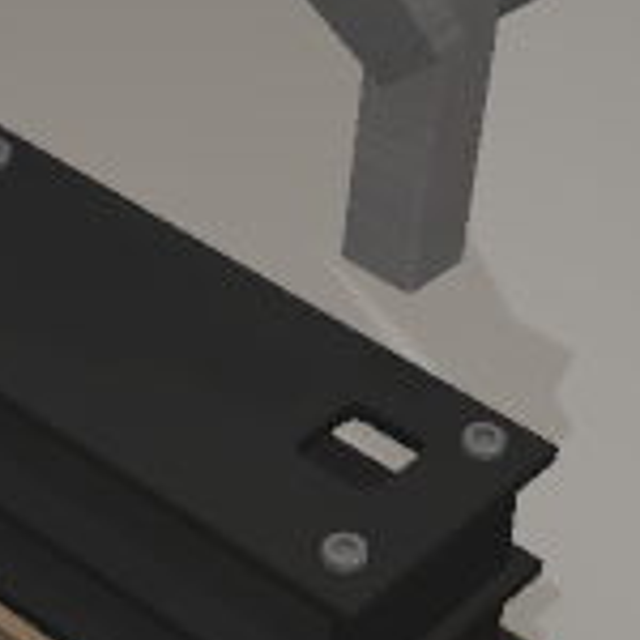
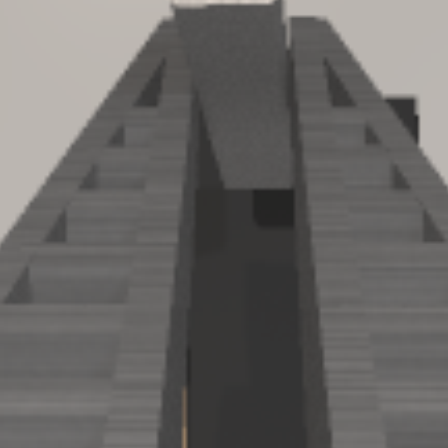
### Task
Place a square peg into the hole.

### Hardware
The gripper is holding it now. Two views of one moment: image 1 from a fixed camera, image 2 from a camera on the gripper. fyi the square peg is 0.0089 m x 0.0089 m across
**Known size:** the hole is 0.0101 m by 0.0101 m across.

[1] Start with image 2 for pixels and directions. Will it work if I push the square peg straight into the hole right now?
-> No. Swing the square peg's top 3° right, pivoting on its tip. Move the square peg 5 mm right. Then guide it straight in.
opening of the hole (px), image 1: [360, 446]
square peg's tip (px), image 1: [402, 256]
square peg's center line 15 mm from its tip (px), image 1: [419, 127]
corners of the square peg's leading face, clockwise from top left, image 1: [337, 254], [395, 218], [466, 258], [409, 295]
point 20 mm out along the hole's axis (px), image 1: [371, 291]
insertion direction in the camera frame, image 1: [-0.07, 0.79, 0.62]
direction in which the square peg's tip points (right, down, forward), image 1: [-0.11, 0.81, 0.58]
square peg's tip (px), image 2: [259, 155]
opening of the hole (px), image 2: [289, 193]
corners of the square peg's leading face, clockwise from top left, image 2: [224, 122], [294, 120], [294, 188], [223, 189]
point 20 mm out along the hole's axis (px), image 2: [294, 158]
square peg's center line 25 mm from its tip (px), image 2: [248, 95]
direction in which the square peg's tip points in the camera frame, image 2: [0.06, 0.34, 0.94]
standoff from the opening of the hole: 22 mm
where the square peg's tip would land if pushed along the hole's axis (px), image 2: [257, 193]
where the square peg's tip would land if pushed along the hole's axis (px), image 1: [388, 424]
